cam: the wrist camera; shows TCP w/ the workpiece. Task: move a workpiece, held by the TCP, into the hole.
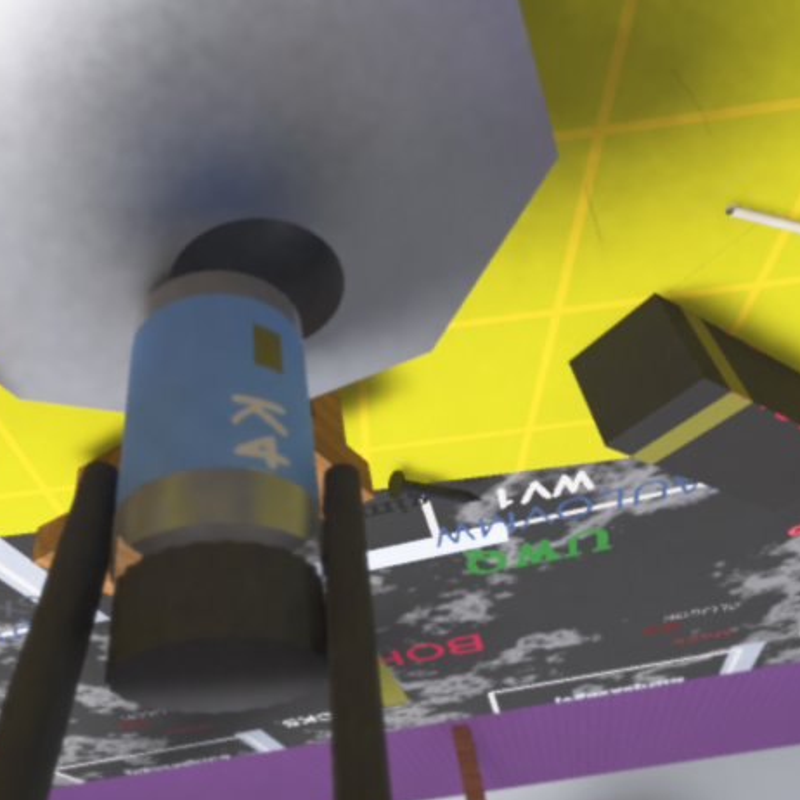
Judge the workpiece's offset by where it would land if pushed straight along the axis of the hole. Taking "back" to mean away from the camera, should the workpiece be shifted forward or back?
forward

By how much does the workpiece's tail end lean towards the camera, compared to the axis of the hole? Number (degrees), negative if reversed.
0

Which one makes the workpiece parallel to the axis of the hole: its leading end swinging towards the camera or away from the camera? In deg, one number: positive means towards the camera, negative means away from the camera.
0

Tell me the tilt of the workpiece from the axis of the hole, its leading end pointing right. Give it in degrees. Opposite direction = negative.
0

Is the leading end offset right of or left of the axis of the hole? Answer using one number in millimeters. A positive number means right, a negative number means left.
-7.2

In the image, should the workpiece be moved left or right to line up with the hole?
Right

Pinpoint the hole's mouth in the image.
[257, 290]

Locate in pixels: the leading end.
[218, 326]

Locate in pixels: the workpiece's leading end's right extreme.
[289, 324]

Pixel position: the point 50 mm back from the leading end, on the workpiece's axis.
[219, 582]

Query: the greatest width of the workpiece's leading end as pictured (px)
142 px

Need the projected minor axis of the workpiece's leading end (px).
100 px

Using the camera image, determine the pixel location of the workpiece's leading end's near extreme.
[214, 271]

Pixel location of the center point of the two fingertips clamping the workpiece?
[223, 485]

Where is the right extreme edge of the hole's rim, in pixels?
[344, 288]

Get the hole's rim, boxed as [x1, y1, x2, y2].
[168, 218, 344, 351]

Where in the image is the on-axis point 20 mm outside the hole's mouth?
[262, 374]

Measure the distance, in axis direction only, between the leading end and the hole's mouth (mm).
2.5 mm

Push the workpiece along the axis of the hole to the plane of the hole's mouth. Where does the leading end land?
[218, 316]

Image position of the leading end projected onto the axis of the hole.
[257, 300]

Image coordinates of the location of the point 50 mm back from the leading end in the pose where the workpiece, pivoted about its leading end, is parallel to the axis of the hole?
[222, 581]
